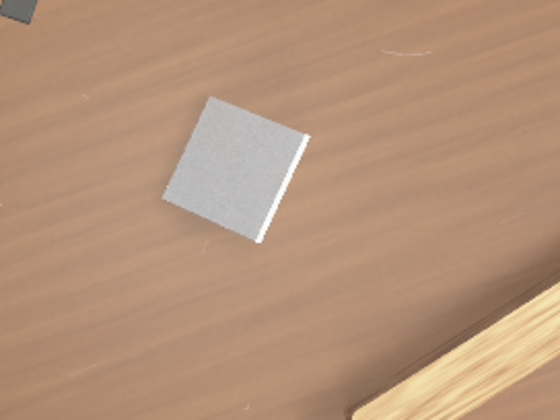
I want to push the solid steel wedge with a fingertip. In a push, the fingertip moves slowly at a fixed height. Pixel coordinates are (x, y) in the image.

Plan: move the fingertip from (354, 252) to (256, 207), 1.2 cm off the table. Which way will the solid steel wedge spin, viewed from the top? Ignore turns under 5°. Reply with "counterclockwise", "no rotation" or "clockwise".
clockwise
